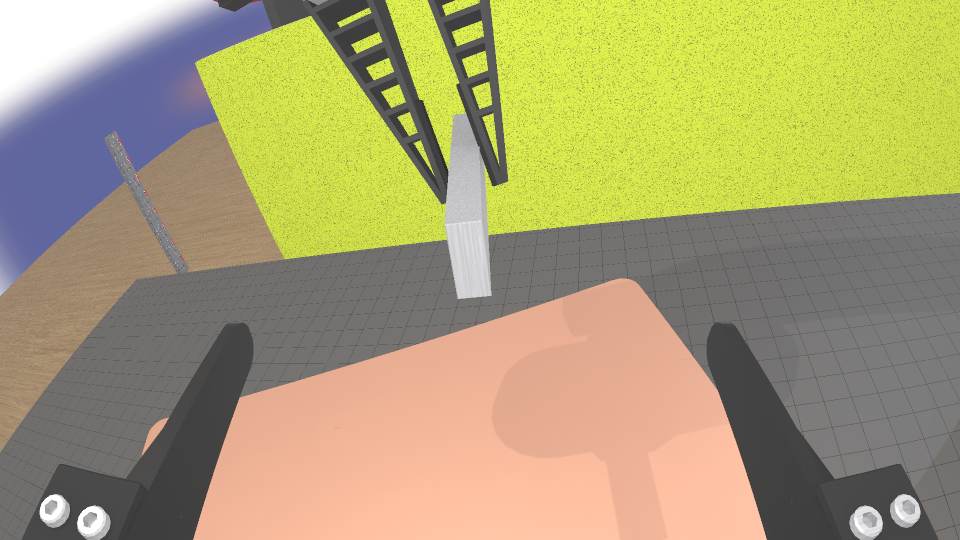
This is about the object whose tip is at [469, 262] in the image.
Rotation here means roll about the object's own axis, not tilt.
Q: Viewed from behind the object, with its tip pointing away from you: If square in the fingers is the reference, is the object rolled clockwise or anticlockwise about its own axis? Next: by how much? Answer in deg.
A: Anticlockwise, 15°
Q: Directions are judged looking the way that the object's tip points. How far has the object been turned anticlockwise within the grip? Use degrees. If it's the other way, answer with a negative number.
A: 15
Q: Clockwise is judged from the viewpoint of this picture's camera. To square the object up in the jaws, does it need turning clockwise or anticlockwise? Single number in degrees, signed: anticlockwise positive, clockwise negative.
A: 15
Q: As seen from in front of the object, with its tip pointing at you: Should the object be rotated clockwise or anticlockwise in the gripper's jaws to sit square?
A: Anticlockwise
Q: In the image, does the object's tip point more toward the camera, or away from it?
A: Toward
